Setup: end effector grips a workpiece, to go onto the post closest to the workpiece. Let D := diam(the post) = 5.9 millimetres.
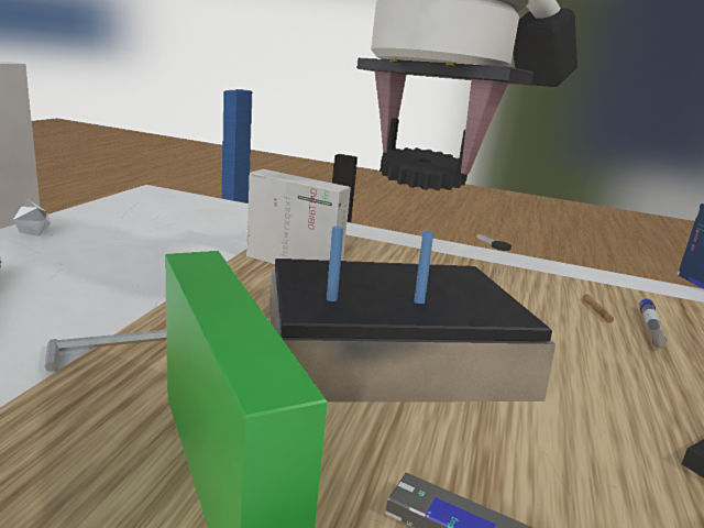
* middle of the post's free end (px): (428, 232)
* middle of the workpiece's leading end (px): (422, 174)
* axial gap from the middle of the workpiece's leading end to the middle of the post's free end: 30 mm
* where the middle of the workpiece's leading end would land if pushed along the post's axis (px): (415, 230)
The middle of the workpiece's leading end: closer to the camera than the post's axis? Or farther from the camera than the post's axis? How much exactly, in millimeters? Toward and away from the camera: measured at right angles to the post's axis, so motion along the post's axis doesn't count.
Unclear from this view: probably between 3 mm closer and 9 mm farther. I'd look again from closer, or from another side.
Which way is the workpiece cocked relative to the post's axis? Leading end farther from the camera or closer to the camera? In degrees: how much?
farther, 11°
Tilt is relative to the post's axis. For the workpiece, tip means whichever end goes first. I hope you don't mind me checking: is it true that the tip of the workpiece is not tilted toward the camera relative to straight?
Yes
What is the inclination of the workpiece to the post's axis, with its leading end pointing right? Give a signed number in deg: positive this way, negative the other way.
-2
